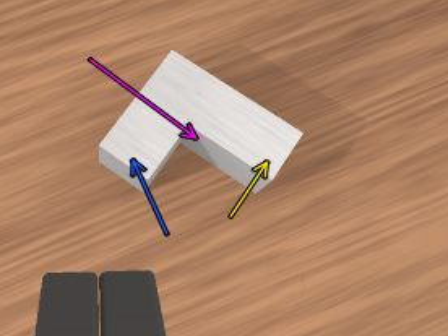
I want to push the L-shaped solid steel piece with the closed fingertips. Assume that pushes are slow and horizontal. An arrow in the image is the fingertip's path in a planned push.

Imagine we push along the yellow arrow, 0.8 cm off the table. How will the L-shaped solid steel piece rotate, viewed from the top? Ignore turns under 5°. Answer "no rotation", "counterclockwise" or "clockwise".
counterclockwise
